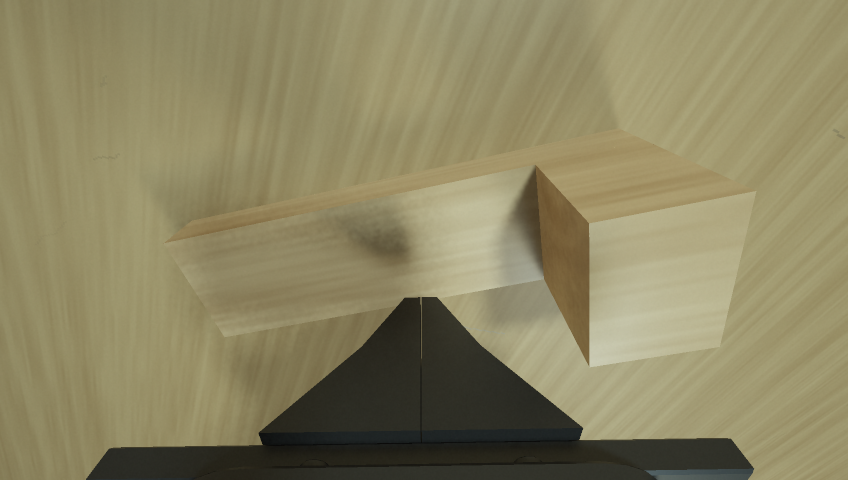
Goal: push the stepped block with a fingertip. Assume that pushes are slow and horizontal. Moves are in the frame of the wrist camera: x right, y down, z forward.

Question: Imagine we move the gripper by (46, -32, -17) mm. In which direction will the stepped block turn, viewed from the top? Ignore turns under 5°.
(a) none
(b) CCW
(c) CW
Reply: a

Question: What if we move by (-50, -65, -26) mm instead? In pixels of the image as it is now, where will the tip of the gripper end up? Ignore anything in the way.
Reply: (208, 48)

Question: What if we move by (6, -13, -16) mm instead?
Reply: (443, 266)
